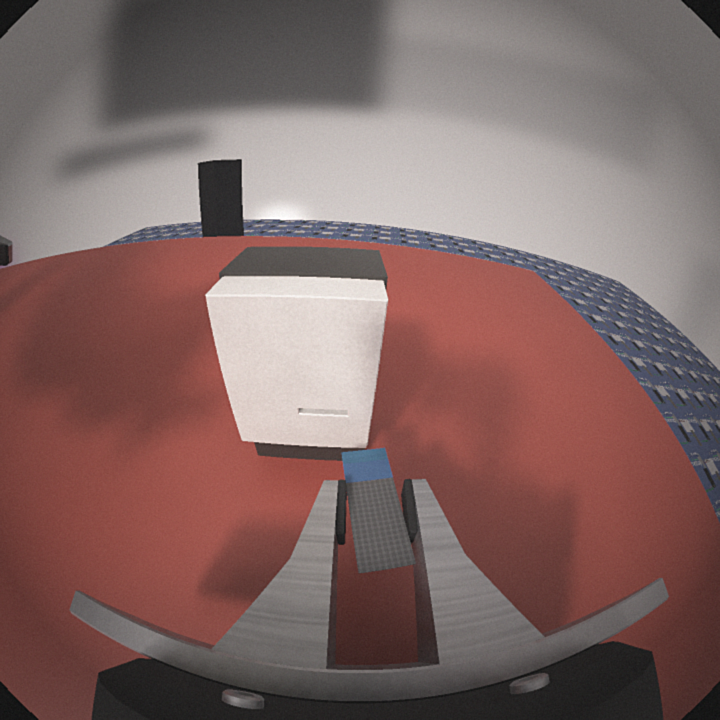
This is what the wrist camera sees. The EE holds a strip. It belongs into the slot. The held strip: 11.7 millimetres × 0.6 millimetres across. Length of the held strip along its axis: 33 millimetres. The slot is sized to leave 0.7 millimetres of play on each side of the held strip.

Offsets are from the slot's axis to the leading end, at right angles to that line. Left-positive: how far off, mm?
-10.8 mm
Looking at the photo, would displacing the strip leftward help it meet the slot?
Yes
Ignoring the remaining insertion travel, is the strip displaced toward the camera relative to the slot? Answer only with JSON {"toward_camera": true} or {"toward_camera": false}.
{"toward_camera": false}
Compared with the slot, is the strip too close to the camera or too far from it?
Too far
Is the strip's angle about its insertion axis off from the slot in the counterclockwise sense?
Yes.
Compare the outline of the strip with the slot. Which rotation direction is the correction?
Clockwise
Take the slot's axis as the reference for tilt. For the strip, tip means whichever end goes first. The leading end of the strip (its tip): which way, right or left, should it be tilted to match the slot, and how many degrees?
Right, 6°
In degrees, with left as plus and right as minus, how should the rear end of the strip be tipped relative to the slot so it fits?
+6°
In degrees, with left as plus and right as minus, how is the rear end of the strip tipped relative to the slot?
-6°
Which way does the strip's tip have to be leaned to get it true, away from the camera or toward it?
Toward
